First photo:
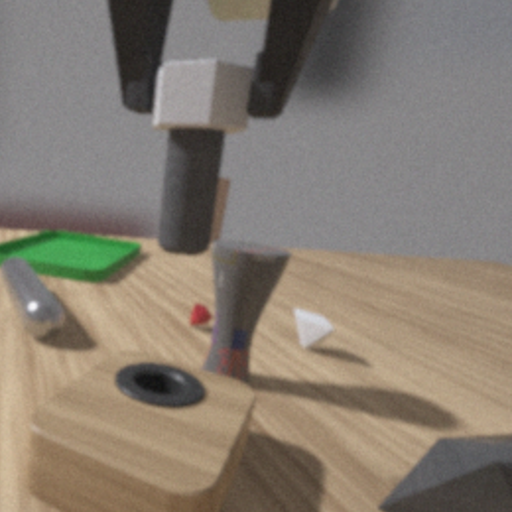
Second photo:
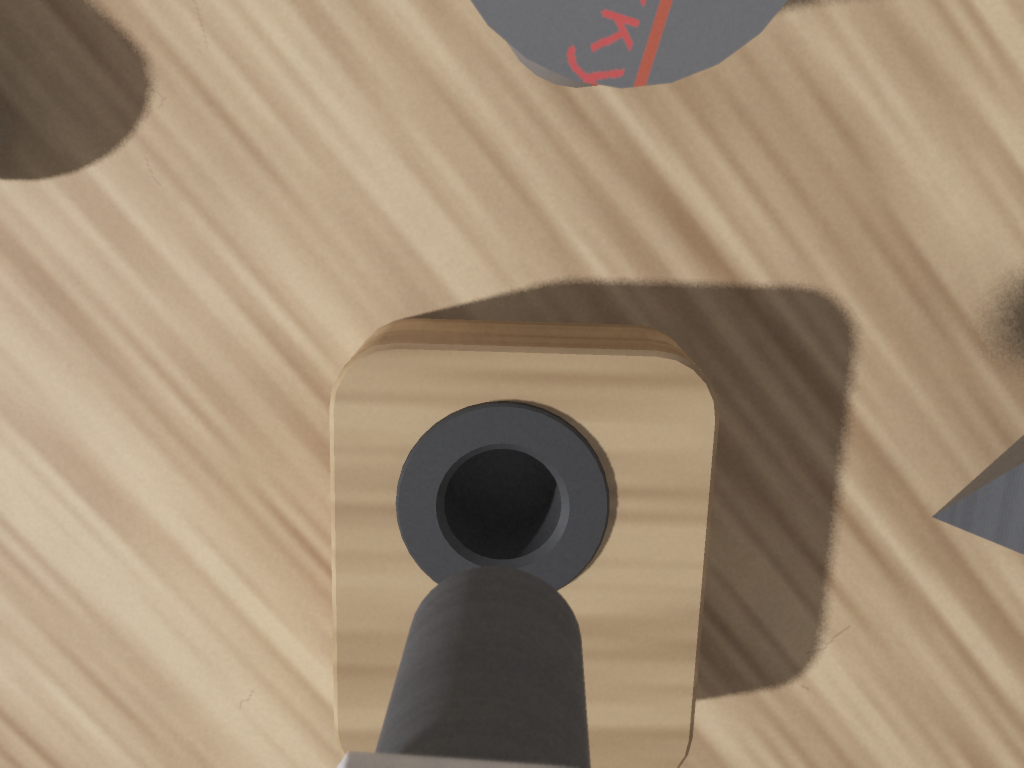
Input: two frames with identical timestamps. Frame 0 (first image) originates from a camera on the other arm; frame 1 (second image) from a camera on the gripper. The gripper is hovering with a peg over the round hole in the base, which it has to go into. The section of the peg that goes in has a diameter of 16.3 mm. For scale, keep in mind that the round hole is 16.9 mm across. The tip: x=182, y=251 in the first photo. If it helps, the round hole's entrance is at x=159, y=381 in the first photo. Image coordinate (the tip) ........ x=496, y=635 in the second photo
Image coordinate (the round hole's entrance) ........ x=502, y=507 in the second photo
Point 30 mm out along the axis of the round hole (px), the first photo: x=172, y=297
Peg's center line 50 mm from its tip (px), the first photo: x=203, y=74
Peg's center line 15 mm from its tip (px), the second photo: x=486, y=728
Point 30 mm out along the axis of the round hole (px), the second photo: x=500, y=603
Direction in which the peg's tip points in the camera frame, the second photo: [0.03, -0.24, 0.97]
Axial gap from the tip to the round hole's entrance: 44.2 mm
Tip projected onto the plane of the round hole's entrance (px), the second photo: x=501, y=483
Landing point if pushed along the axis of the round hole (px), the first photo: x=162, y=377

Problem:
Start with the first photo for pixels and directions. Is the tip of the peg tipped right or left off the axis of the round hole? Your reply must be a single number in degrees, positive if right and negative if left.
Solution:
+2.2

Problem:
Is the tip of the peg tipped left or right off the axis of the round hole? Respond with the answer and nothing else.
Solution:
Right

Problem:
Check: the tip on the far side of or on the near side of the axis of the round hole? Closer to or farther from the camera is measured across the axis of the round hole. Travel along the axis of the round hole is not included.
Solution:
Far side

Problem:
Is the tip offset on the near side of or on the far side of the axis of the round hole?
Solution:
Far side

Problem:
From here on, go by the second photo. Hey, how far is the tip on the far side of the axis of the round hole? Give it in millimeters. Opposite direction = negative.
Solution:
-3.7

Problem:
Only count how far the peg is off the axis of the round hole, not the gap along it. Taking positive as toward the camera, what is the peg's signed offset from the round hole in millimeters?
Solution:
+3.7 mm

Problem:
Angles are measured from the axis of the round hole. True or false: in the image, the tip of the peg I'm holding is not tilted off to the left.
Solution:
True

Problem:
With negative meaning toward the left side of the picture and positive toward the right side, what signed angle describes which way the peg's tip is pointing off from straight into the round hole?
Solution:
+2.0°
